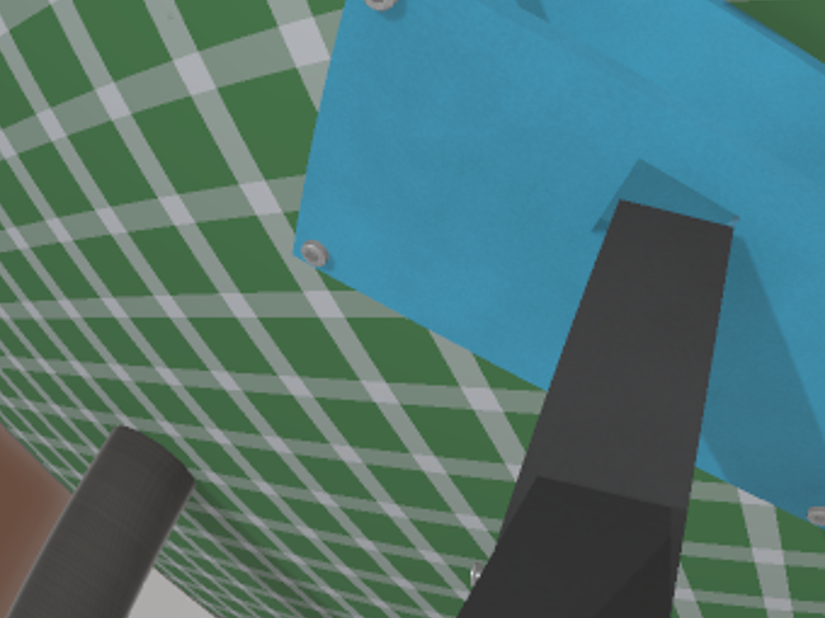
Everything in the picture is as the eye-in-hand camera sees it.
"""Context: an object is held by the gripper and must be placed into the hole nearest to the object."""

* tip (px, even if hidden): (667, 254)
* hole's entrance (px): (663, 224)
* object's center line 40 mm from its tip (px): (617, 446)
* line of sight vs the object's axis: 37°
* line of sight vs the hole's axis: 41°
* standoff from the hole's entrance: 0.28 cm
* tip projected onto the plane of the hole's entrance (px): (671, 243)

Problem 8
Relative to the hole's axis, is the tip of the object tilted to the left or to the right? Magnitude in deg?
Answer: left, 3°

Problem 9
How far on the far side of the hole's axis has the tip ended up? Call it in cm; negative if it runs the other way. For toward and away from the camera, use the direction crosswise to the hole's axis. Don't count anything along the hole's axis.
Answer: 0.31

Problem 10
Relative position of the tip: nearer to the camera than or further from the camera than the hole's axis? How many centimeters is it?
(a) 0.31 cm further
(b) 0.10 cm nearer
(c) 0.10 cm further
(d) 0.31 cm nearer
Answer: a

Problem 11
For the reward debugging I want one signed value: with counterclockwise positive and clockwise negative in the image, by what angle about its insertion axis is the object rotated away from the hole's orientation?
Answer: 19°

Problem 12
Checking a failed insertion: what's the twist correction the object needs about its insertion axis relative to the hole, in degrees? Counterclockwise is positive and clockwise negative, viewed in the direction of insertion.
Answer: -19°

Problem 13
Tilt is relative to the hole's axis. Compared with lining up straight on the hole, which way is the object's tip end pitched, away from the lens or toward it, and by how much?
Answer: Away from the lens, 6°
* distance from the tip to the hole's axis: 0.38 cm
